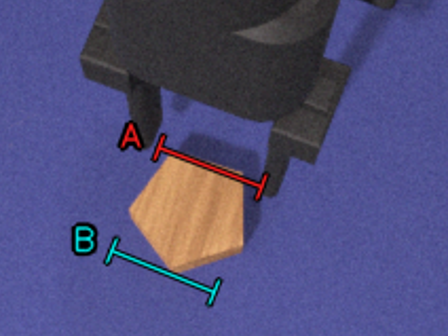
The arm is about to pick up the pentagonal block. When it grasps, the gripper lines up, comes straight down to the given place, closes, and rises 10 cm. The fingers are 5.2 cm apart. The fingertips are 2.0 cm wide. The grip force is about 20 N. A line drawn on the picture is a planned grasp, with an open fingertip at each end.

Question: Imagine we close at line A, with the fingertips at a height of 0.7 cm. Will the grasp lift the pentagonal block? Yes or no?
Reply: Yes
